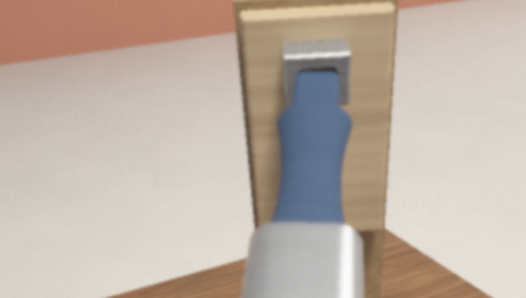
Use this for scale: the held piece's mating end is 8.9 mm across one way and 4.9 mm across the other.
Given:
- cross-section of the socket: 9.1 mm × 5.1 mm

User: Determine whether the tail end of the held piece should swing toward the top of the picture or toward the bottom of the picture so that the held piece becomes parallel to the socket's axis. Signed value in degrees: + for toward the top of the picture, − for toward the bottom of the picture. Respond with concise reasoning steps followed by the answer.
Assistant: Tip at x=317, y=84
50 mm back along its center line: x=306, y=250
If it were straight, that would be at x=332, y=176
The difference has a component of 78.5 px toward the bottom of the picture
At about 6.72 px/mm, that's 78.5 / 6.72 = 11.7 mm
Its tail end leans asin(11.7 / 50) = 14° that way, so its tip points toward the top of the picture
Answer: +14
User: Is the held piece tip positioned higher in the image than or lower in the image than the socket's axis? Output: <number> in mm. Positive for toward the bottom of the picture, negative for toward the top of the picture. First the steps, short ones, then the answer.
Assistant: Tip at x=317, y=84, socket at x=317, y=81
Gap along the axis ≈ 8.3 mm
Pushed straight in, it lands at x=315, y=74
Its miss has a component of 7.2 px toward the top of the picture
Scale that way ≈ 5.21 px/mm
Offset = 7.2 / 5.21 = 1.4 mm
Answer: -1.4
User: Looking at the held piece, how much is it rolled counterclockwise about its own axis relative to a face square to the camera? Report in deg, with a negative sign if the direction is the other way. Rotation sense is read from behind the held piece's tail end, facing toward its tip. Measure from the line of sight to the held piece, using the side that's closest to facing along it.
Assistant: +3
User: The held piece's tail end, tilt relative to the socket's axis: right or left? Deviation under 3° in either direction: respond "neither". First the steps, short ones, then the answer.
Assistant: Tip at x=317, y=84
50 mm back along its center line: x=306, y=250
If it were straight, that would be at x=332, y=176
The difference has a component of 23.5 px left
At about 7.04 px/mm, that's 23.5 / 7.04 = 3.3 mm
Its tail end leans asin(3.3 / 50) = 4° that way, so its tip points right
Answer: Left
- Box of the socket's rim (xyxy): [295, 67, 339, 95]
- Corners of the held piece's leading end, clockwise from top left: x=296, y=72, x=338, y=72, x=337, y=95, x=296, y=95
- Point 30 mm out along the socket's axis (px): x=325, y=123
